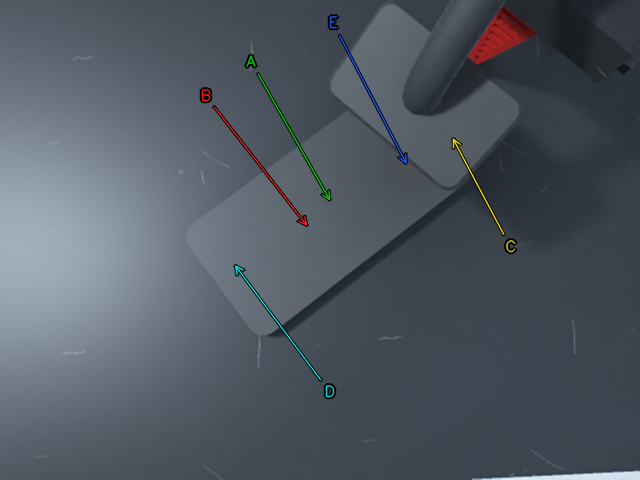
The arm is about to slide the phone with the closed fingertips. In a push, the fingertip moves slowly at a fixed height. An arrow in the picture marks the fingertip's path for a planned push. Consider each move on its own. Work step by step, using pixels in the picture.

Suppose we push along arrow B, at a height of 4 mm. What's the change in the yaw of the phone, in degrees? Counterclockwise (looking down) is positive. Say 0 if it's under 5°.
Center of mass: (331, 203)
Path: (214, 106) to (306, 224)
Looking along the push, its line passes 18 mm right of the center of mass.
Pushing on the right turns it counterclockwise.
Answer: 23

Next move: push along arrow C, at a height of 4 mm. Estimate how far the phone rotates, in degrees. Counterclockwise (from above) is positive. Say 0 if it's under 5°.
Center of mass: (331, 203)
Path: (503, 234) to (453, 139)
Looking along the push, its line passes 75 mm right of the center of mass.
Pushing on the right turns it counterclockwise.
Answer: 16
